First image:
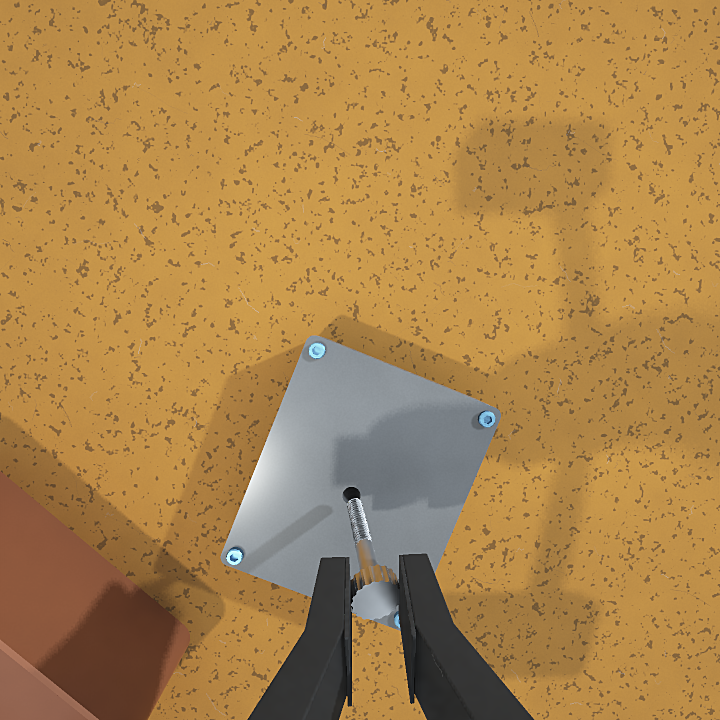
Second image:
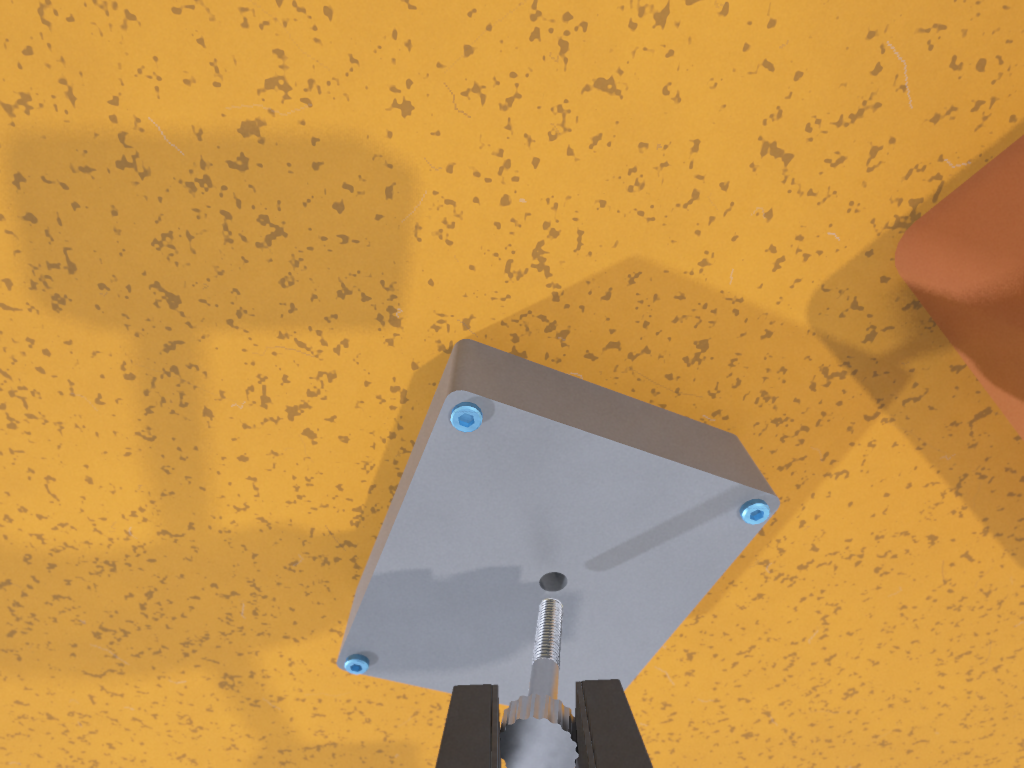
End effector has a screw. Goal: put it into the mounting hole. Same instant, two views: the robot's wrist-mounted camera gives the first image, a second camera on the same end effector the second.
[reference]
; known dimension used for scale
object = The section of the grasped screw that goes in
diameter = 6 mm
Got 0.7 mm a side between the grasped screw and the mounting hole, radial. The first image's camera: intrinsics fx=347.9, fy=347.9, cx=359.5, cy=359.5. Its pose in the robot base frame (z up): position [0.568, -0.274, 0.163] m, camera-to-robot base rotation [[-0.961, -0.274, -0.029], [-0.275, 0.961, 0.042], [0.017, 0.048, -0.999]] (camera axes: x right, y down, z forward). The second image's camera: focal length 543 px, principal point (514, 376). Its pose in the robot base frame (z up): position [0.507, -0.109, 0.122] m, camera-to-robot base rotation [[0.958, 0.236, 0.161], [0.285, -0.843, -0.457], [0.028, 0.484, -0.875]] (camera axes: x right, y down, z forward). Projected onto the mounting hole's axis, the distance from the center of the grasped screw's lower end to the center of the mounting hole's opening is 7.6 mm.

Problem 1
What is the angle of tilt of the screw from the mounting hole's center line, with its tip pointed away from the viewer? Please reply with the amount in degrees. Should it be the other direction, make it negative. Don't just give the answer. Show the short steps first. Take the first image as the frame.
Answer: Tip at (354, 504)
30 mm back along its center line: (370, 572)
If it were straight, that would be at (354, 551)
The difference has a component of 24.5 px away from the viewer
At about 3.25 px/mm, that's 24.5 / 3.25 = 7.5 mm
Its tail end leans asin(7.5 / 30) = 14° that way, so its tip points toward the viewer
=> -14
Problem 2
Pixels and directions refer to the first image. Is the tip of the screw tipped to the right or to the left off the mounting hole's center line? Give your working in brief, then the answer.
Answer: Tip at (354, 504)
30 mm back along its center line: (370, 572)
If it were straight, that would be at (354, 551)
The difference has a component of 16.2 px to the right
At about 3.35 px/mm, that's 16.2 / 3.35 = 4.8 mm
Its tail end leans asin(4.8 / 30) = 9° that way, so its tip points to the left
=> Left
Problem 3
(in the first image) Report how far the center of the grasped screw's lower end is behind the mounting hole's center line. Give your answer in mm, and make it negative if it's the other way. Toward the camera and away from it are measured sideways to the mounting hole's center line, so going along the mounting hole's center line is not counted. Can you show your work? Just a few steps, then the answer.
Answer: The first image: tip at (354, 504), mounting hole at (351, 495)
The second image: tip at (551, 607), mounting hole at (553, 581)
Let g be the gap along the axis, d the offset away from the first image's camera, and s the offset to the right in the first image
s ≈ 1.1 mm
In the first image it looks 3.0 mm out along the axis: 0.41 g + 0.91 d - 0.01 s = 3.0
In the second image it looks 5.8 mm out along the axis: 0.77 g - 0.64 d - 0.08 s = 5.8
Solving: g = 7.6 mm, d = -0.1 mm
=> -0.1
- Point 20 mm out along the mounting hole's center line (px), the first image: (351, 521)
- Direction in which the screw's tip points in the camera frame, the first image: [-0.17, -0.30, 0.94]
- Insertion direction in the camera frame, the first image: [-0.02, -0.05, 1.00]
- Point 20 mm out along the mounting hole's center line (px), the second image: (561, 654)
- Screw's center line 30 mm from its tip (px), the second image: (541, 708)
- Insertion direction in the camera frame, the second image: [-0.03, -0.48, 0.87]
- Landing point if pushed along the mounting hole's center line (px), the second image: (548, 582)
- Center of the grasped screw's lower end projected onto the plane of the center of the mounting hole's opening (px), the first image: (354, 495)
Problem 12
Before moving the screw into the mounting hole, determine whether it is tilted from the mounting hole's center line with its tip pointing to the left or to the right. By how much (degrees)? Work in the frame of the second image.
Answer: Right, 7°
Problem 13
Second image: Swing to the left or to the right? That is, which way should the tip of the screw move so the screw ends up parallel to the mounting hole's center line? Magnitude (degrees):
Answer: Left, 7°
